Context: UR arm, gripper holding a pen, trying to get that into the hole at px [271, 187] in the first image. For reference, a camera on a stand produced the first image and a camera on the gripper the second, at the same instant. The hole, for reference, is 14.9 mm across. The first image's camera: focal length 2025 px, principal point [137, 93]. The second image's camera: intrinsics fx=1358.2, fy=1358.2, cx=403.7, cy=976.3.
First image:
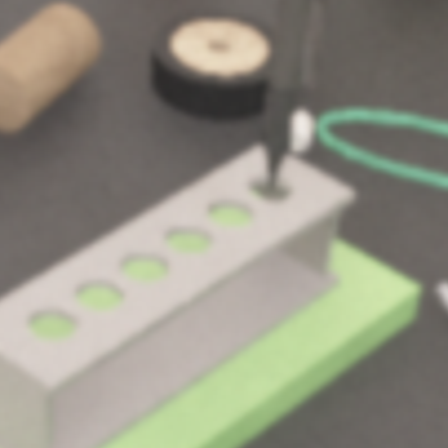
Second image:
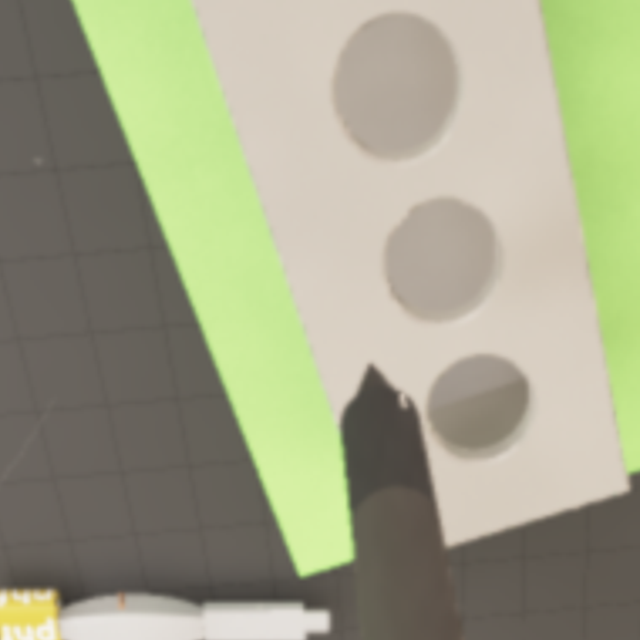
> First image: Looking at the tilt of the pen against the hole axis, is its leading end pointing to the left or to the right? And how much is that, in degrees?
0°
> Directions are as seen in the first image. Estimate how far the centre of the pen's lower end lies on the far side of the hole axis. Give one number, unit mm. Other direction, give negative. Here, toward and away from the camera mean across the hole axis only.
-20
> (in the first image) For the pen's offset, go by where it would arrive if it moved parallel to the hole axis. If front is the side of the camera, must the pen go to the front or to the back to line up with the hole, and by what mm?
To the back, 20 mm.
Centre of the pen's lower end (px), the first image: [271, 189]
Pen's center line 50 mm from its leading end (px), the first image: [287, 54]
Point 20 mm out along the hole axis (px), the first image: [277, 137]
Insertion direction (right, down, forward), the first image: [-0.06, 0.83, 0.55]
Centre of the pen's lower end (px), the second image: [371, 366]
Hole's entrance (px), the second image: [480, 411]
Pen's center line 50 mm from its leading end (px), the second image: [403, 576]
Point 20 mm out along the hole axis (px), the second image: [499, 478]
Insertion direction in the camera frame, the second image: [-0.08, -0.72, 0.68]
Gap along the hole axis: 14 mm
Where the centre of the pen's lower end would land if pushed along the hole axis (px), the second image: [364, 323]
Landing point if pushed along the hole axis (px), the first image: [266, 224]
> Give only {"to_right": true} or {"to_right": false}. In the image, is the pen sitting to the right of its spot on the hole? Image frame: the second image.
{"to_right": false}
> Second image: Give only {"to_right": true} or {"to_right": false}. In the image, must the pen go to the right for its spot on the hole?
{"to_right": true}
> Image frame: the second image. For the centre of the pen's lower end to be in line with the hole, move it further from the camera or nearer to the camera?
Further
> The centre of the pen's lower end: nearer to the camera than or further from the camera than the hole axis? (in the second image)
Nearer
